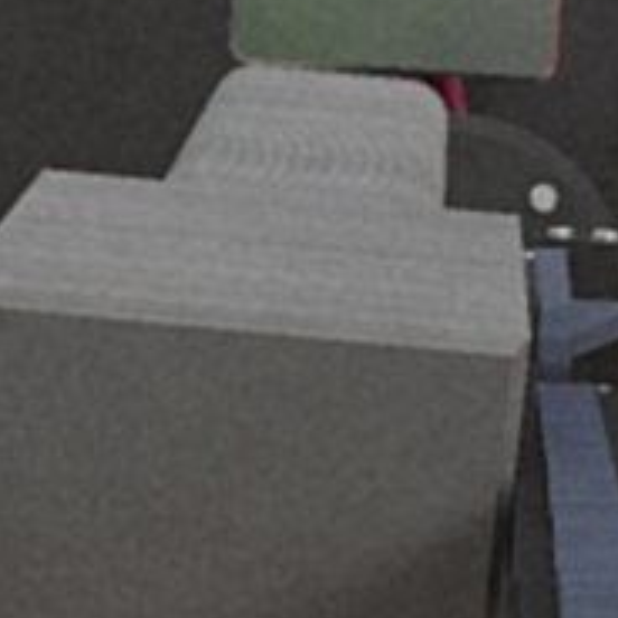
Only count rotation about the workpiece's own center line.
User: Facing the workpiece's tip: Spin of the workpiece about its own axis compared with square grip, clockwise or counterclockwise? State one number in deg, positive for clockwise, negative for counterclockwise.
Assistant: -5
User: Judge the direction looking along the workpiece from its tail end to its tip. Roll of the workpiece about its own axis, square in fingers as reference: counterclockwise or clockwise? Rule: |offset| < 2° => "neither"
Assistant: Clockwise
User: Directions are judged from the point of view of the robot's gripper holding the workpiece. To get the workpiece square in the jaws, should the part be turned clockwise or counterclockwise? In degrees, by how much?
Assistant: Counterclockwise, 5°
